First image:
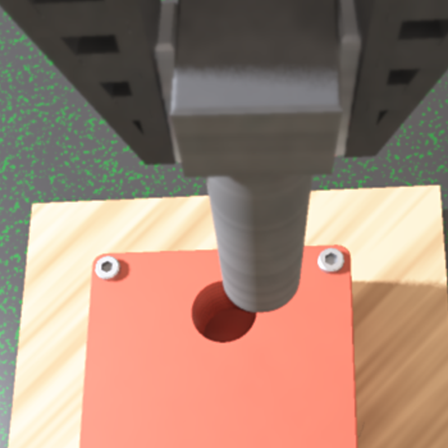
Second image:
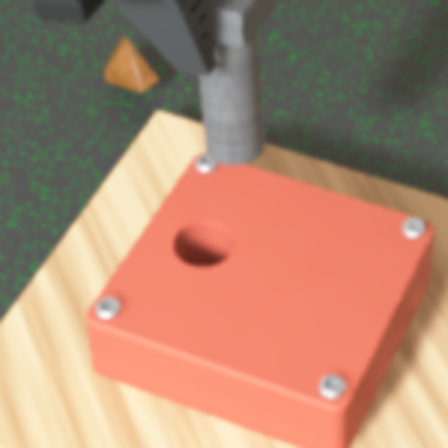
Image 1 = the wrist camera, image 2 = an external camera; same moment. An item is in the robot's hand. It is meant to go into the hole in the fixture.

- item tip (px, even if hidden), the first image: (261,280)
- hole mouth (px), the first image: (224,311)
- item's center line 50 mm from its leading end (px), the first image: (257,79)
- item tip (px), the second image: (235,149)
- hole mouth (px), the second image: (203,243)
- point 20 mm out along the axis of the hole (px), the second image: (201,194)
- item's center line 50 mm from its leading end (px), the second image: (224,3)
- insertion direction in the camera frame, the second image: [0.00, 0.78, 0.63]
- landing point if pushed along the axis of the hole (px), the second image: (237,221)
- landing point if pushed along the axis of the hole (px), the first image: (267,328)

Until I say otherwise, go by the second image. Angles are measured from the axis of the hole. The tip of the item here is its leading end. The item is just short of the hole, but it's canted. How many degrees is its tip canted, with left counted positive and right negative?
-2°

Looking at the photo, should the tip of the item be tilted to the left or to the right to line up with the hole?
To the left.

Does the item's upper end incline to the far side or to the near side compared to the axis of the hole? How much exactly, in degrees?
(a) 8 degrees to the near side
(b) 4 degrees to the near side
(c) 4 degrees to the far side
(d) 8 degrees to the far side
c

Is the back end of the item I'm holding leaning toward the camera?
No.

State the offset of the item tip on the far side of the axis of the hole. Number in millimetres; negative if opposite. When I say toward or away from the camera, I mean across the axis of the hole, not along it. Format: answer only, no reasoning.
8

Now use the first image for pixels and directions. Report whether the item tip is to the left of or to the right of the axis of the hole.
right

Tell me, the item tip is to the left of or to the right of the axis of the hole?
right
